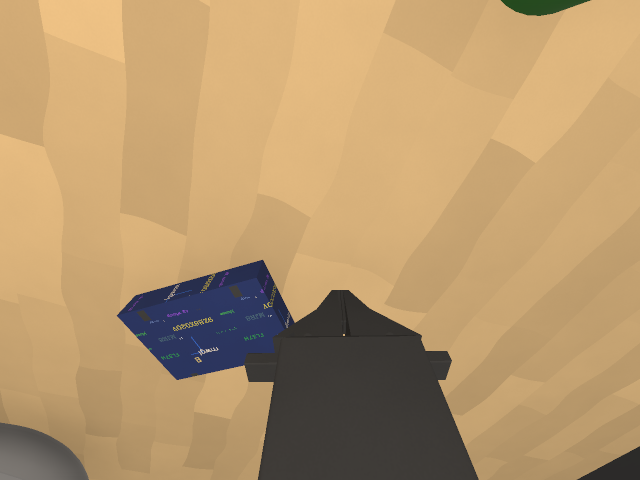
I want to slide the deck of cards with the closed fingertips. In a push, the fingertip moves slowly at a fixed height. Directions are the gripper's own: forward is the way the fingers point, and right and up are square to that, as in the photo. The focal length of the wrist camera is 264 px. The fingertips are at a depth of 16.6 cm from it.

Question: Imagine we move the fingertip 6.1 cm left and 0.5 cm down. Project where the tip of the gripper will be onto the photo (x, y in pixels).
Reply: (244, 303)

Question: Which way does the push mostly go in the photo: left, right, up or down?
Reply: left

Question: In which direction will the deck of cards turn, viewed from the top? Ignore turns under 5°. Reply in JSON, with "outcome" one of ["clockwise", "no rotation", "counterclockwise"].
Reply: {"outcome": "counterclockwise"}

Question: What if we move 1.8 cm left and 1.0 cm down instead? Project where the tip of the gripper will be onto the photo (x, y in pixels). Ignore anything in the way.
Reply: (311, 308)

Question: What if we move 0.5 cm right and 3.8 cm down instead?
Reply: (345, 338)

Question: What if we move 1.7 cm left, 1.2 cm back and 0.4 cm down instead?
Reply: (312, 315)

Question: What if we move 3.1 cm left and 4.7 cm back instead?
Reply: (279, 362)
